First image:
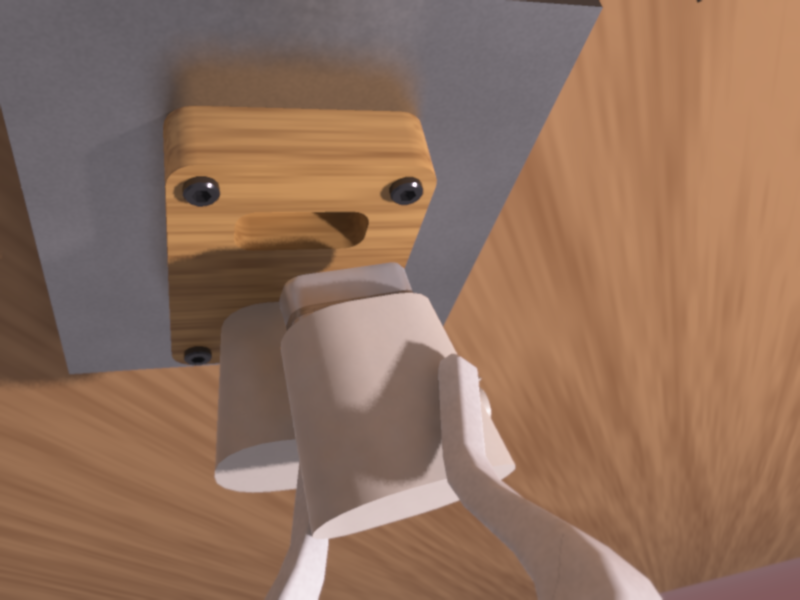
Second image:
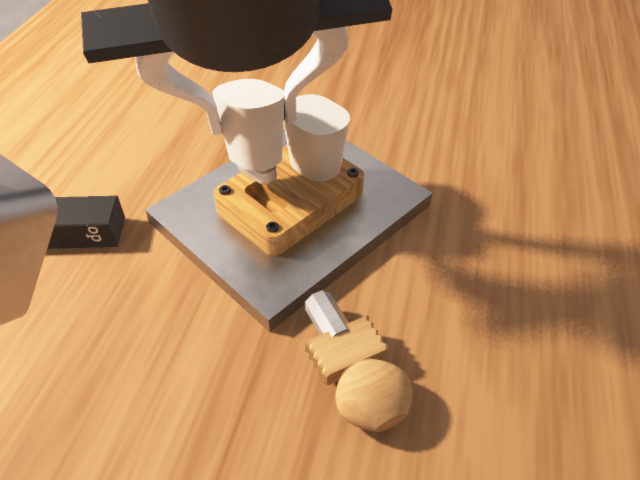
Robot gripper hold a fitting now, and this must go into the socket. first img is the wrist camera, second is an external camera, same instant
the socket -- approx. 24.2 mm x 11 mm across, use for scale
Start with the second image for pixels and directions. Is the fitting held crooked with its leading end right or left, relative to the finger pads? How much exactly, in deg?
3 degrees left
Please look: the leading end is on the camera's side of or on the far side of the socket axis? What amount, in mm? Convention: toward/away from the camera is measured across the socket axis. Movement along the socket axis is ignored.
4.4 mm to the far side
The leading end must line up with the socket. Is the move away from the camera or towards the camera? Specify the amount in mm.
4.4 mm towards
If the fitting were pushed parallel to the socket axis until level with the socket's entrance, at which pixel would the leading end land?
(259, 190)
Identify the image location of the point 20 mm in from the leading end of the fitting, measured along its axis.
(253, 135)
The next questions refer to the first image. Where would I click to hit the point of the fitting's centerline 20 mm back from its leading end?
(376, 385)
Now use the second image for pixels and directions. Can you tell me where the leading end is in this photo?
(257, 173)
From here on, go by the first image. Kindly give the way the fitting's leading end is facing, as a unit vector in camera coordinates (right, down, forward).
[-0.32, -0.87, 0.38]
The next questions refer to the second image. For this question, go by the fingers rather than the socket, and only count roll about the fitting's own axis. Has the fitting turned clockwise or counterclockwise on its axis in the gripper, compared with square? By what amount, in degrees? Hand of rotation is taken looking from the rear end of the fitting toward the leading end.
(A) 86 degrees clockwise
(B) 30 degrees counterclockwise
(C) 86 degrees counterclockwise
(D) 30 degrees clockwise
B
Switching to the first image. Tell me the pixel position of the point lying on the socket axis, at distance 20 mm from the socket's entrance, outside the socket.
(317, 325)
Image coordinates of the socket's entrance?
(302, 231)
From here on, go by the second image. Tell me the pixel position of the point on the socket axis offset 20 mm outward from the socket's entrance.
(263, 164)
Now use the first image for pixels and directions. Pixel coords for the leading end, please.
(341, 281)
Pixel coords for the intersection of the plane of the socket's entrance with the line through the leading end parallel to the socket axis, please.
(331, 231)
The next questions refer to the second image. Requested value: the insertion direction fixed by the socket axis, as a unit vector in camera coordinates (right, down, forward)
[-0.01, 0.68, 0.73]
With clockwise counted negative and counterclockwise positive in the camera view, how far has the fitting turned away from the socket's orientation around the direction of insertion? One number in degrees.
-4°
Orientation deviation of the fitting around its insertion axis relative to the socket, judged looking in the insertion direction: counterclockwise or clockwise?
clockwise
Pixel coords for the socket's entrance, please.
(266, 196)
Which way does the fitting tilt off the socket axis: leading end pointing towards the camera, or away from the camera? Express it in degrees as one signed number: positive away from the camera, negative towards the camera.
-11
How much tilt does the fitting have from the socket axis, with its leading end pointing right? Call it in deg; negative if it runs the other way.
1
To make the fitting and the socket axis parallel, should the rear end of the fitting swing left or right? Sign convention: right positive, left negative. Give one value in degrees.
1
